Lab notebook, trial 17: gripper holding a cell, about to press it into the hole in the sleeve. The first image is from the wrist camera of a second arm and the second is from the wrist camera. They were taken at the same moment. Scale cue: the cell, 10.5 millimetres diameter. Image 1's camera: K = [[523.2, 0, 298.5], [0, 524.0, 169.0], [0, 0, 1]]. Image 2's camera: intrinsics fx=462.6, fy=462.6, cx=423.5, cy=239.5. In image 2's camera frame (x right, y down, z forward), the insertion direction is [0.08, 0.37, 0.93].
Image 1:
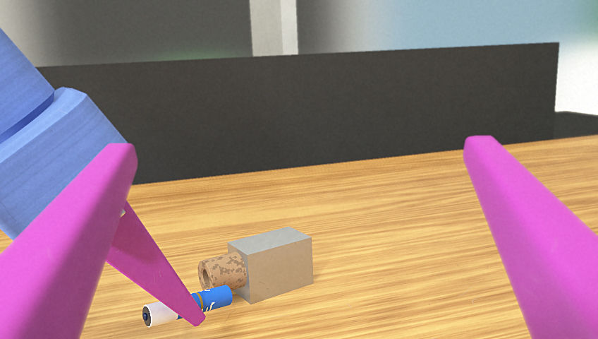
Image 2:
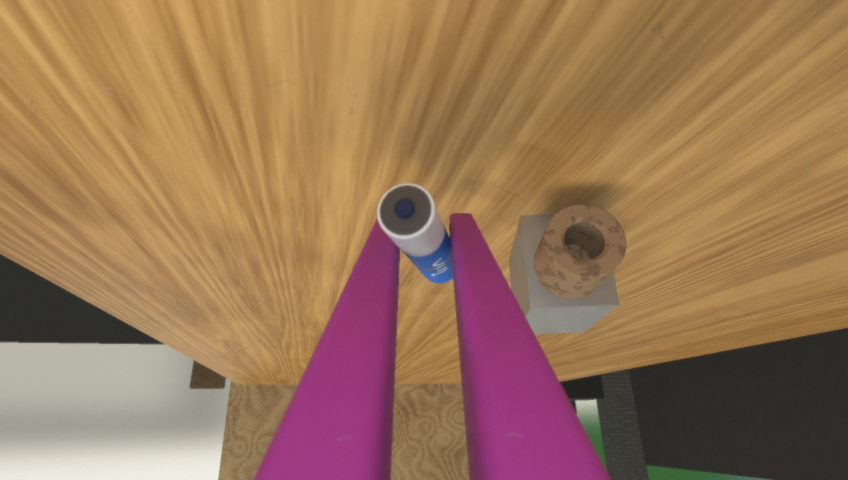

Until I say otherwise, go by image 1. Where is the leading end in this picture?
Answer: (227, 294)
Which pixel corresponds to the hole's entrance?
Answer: (205, 278)
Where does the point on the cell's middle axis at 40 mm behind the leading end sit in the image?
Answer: (154, 314)
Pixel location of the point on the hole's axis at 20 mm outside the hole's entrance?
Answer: (172, 288)
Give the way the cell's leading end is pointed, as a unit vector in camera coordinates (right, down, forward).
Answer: [0.78, -0.08, 0.62]
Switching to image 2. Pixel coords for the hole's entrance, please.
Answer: (585, 239)
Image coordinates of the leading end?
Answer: (440, 264)
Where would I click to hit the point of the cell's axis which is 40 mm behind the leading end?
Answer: (409, 216)
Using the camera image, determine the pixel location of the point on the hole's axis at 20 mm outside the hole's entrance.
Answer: (605, 208)
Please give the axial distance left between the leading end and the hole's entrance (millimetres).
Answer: 4.1 mm
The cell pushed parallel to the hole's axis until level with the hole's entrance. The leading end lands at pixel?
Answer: (440, 269)
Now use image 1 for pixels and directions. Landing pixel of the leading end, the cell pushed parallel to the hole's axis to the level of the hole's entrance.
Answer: (234, 292)
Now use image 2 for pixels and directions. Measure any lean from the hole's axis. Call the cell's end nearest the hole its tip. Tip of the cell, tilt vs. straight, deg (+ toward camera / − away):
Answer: -7°
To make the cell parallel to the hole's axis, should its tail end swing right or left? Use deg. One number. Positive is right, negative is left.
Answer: 3
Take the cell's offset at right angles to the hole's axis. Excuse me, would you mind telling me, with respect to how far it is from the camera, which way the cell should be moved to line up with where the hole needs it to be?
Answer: Farther from the camera
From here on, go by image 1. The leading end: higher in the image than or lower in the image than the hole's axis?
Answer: Lower
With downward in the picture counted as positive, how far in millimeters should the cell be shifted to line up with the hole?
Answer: -11.9 mm
